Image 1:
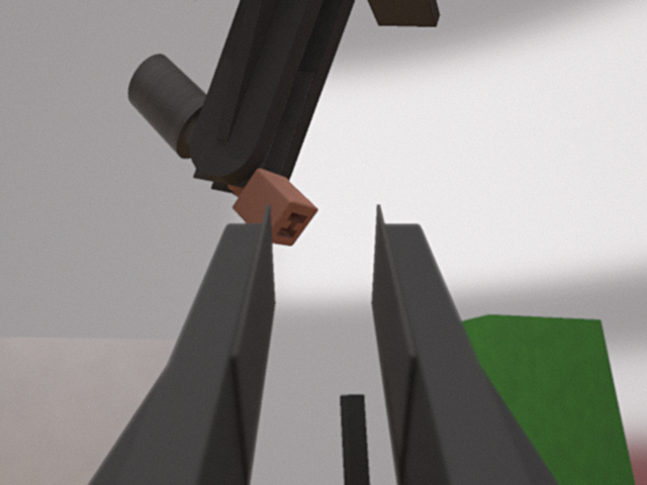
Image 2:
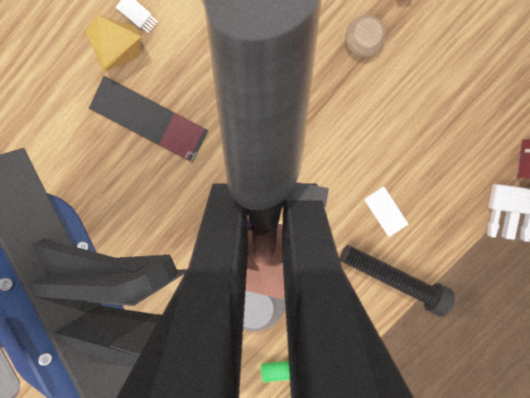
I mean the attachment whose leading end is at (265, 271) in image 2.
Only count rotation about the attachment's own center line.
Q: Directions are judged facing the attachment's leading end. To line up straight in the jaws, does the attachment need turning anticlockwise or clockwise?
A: Clockwise
